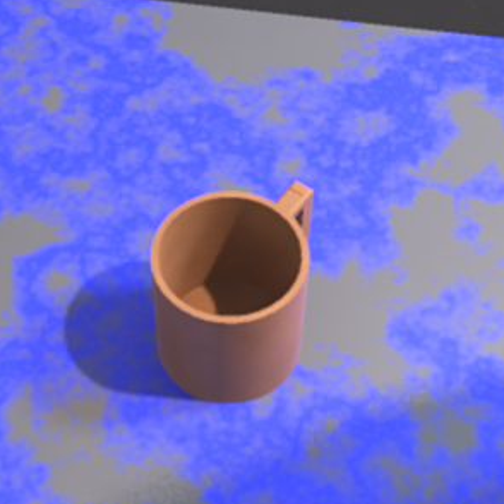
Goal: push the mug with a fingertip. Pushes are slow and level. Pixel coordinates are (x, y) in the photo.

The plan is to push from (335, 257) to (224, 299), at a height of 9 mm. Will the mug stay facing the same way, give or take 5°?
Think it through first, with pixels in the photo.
In the photo, it goes mostly left.
The center of mass is at (236, 298). Projected to the push's height, it's at (235, 324).
The push's line passes above the center of mass.
Pushing left, above the center of mass, turns it counterclockwise.
Answer: No
